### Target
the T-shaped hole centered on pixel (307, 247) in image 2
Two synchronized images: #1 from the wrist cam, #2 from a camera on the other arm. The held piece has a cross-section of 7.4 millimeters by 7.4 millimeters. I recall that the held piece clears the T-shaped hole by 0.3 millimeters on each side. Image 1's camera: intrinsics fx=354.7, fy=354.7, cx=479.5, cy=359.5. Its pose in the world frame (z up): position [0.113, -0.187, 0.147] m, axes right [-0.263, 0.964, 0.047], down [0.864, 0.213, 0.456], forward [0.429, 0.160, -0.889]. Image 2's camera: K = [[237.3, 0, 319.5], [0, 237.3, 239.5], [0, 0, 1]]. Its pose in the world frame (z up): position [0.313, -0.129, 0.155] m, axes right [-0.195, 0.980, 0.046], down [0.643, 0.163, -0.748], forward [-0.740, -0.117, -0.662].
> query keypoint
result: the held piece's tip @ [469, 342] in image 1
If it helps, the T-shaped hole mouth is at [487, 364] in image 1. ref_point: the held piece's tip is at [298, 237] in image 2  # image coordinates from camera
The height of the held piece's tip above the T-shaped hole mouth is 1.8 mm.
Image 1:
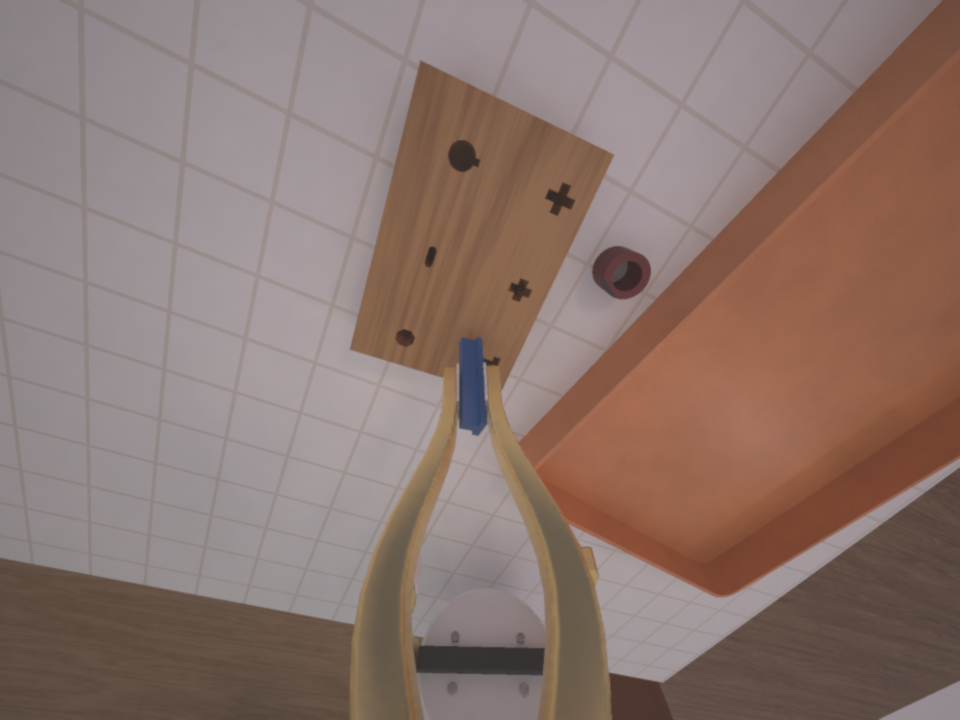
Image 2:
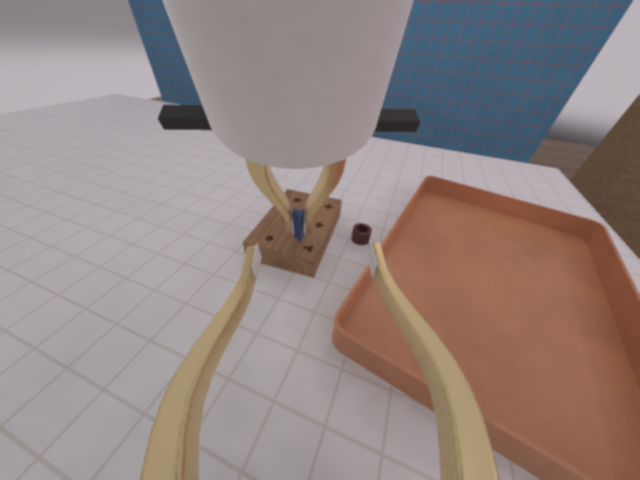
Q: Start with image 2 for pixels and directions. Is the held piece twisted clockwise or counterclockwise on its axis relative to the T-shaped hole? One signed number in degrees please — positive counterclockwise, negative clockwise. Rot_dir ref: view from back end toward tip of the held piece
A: -1
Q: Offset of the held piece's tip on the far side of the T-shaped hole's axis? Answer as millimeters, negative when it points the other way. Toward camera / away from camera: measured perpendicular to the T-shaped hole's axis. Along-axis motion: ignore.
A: 10.7
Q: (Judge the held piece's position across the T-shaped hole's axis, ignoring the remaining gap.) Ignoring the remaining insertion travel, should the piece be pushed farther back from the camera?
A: No.
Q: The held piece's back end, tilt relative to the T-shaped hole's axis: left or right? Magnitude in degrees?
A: 0°
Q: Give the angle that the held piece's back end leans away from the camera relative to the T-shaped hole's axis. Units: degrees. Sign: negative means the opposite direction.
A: -20
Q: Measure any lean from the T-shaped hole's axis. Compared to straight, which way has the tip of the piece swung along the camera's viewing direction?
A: Away from the camera
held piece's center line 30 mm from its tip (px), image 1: [471, 406]
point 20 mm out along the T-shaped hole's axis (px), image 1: [491, 390]
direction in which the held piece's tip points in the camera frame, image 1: [-0.04, -0.73, 0.68]
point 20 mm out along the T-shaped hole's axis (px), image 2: [307, 228]
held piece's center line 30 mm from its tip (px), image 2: [297, 217]
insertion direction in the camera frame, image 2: [-0.05, 0.75, 0.66]
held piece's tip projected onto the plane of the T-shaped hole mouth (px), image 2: [298, 239]
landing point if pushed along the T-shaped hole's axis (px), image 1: [469, 340]
